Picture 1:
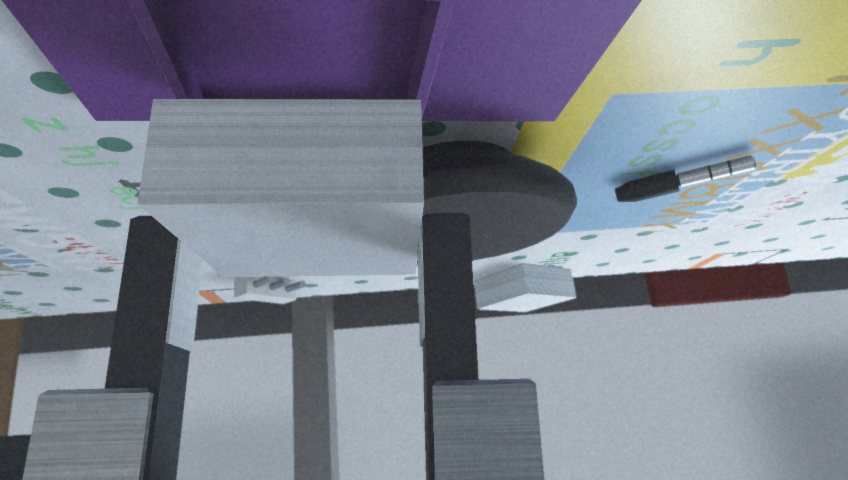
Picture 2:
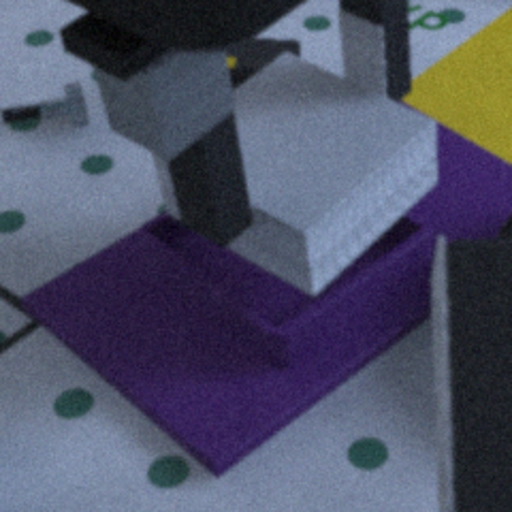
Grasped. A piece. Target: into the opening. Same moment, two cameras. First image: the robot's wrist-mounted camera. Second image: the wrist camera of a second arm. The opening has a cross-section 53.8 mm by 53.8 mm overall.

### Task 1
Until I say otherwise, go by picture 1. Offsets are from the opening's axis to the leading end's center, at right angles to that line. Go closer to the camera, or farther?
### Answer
Closer.

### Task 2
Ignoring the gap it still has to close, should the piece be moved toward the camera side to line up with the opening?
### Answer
Yes

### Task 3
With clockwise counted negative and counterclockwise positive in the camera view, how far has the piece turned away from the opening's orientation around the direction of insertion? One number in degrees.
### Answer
+6°

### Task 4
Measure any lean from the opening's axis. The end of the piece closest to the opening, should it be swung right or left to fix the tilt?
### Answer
It should be swung left.

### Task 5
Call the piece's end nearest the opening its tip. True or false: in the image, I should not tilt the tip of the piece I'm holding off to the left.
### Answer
False

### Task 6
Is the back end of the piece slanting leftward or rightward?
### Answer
It slants leftward.

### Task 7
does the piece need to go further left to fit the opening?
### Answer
yes

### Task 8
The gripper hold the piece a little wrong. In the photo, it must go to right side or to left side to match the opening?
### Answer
Left side
